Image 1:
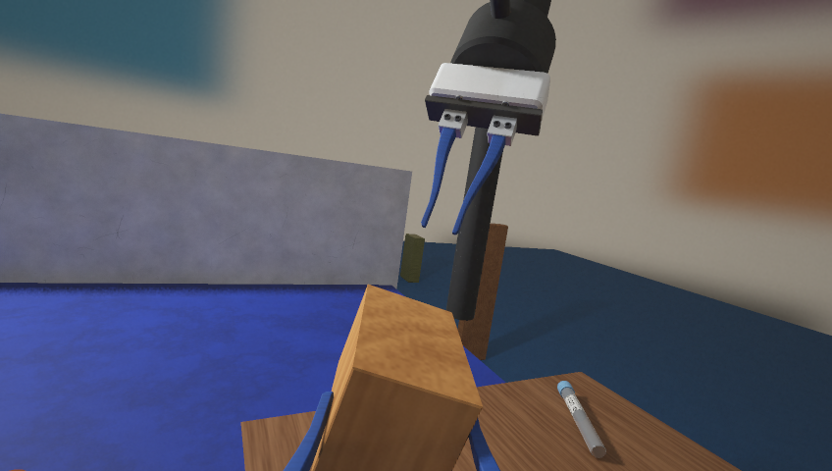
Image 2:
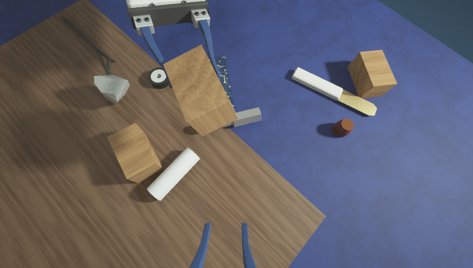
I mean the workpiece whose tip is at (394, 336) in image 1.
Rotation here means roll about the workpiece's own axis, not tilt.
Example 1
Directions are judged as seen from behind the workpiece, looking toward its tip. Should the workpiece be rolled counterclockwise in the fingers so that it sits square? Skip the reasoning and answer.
yes
